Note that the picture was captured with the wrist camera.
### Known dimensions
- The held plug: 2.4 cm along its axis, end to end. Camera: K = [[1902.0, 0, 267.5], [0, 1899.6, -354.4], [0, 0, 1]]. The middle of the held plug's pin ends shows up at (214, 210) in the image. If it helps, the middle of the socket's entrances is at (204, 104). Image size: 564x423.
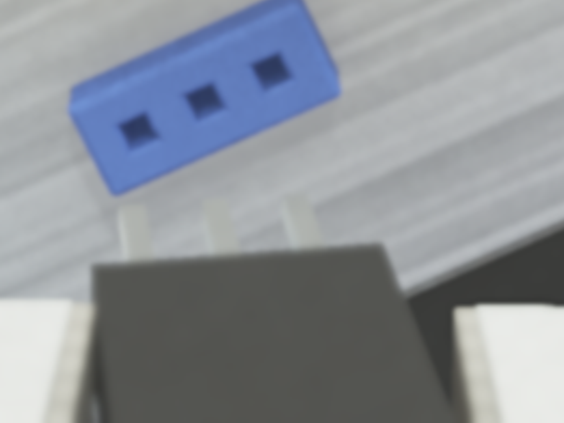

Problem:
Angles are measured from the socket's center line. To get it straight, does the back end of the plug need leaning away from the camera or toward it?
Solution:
Toward the camera
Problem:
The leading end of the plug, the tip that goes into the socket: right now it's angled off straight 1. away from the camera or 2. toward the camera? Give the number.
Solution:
2
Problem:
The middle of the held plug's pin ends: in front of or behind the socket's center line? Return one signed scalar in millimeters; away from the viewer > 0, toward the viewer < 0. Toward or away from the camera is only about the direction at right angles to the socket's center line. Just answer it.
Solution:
1
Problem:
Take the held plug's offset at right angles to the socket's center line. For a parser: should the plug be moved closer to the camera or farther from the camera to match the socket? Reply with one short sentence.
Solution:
It should be moved closer to the camera.
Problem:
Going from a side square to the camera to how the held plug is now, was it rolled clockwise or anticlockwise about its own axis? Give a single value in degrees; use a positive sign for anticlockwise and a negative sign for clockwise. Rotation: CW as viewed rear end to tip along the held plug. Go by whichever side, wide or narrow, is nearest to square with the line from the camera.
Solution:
-13
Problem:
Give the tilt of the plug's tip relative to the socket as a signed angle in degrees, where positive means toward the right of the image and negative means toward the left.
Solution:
-8°
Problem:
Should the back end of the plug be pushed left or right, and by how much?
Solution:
Left, 8°
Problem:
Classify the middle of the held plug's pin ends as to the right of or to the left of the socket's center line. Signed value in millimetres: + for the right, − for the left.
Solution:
0
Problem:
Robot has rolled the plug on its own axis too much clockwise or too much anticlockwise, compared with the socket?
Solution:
clockwise
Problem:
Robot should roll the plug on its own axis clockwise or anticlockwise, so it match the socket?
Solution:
anticlockwise
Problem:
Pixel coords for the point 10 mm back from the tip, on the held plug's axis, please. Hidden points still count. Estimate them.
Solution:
(248, 348)
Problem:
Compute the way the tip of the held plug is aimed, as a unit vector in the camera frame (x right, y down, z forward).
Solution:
[-0.16, -0.24, 0.96]
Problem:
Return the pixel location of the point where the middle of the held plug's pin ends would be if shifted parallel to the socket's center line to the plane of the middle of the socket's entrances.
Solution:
(213, 122)
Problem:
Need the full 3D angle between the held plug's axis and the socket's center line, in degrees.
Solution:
8
